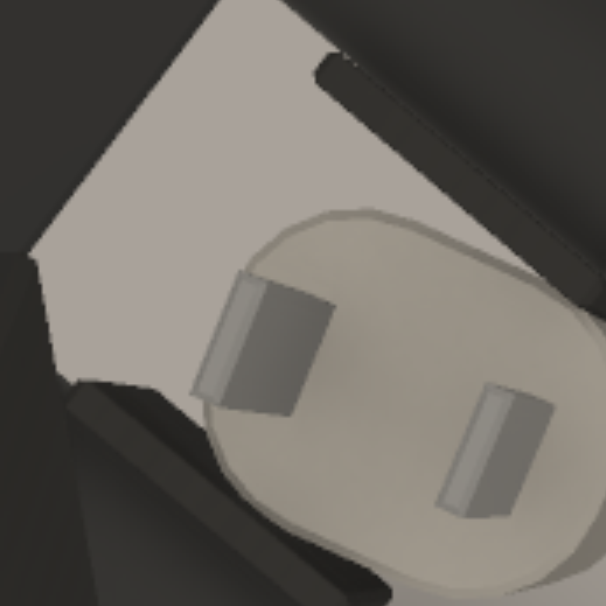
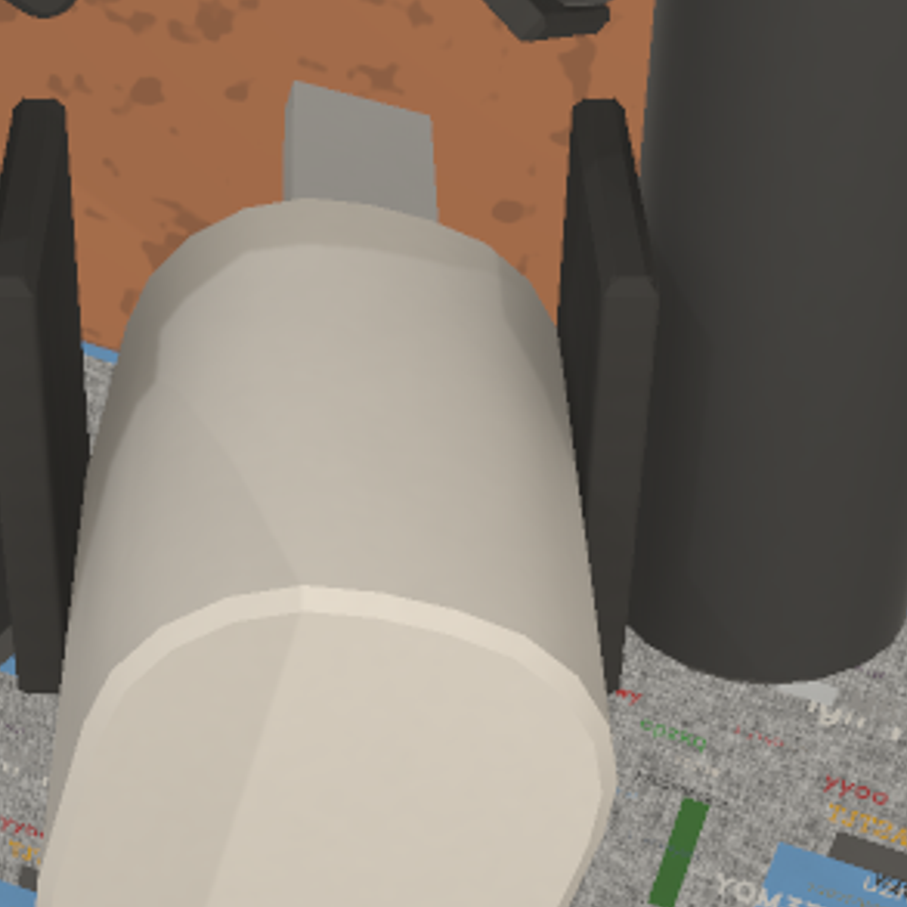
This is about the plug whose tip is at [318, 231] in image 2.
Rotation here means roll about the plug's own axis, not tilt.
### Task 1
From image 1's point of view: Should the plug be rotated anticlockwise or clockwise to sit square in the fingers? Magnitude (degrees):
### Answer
16° clockwise
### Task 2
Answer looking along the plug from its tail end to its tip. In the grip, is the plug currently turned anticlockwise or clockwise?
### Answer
clockwise
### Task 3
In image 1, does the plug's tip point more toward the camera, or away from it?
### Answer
toward
